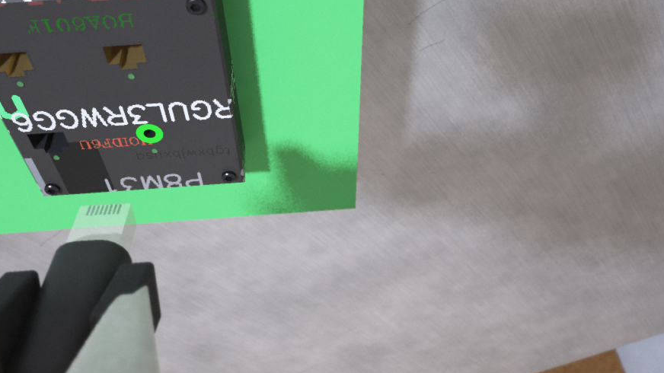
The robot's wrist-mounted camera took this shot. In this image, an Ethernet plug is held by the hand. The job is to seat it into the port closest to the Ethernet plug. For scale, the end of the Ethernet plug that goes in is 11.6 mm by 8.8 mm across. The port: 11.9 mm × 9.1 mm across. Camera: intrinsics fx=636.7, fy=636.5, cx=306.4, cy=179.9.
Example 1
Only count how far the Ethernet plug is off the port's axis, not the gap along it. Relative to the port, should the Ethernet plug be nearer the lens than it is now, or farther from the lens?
Farther
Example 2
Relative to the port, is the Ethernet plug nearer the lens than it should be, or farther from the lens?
Nearer
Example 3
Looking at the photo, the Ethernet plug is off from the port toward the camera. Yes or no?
Yes
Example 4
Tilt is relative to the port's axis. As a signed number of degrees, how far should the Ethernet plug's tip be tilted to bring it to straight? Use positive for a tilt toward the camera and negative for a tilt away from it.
+11°
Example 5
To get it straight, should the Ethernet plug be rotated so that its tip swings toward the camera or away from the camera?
Toward the camera
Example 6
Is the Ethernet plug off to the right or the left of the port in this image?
The right
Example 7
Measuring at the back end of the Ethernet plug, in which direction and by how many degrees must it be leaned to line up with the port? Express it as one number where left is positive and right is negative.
-6°
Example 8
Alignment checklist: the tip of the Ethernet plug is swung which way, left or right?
right
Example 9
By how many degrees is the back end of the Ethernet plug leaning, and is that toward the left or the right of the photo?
6°, toward the left.
